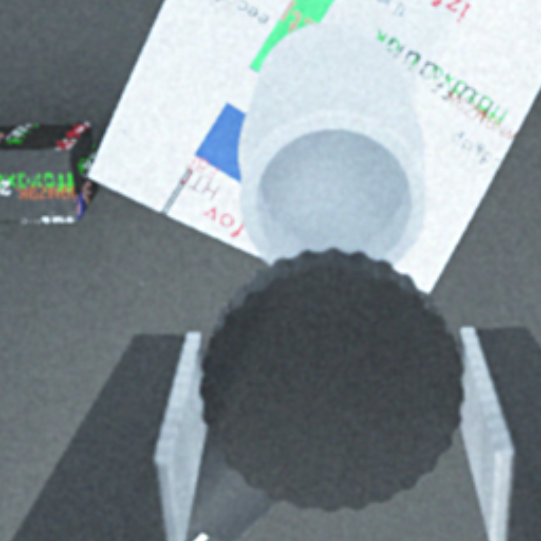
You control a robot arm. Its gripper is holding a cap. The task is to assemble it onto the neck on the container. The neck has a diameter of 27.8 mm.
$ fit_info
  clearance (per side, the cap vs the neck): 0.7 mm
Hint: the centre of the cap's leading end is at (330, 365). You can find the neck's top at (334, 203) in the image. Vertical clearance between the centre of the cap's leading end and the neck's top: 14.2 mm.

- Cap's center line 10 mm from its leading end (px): (332, 390)
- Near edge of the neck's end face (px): (331, 115)
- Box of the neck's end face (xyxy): [242, 115, 424, 286]
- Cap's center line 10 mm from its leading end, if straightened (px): (331, 402)
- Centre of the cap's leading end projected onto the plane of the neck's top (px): (329, 320)

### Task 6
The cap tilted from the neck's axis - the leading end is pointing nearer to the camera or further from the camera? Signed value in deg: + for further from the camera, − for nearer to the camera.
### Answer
+10

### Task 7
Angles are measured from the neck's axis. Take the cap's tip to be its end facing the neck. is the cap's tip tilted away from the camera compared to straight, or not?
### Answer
yes

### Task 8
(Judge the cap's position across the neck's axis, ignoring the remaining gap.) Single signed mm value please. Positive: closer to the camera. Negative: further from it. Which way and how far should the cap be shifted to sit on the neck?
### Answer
19

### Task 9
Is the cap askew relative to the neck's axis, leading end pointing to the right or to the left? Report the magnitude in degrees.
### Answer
Left, 1°

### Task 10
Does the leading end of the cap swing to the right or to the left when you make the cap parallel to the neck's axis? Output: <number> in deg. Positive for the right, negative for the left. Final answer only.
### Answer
+1
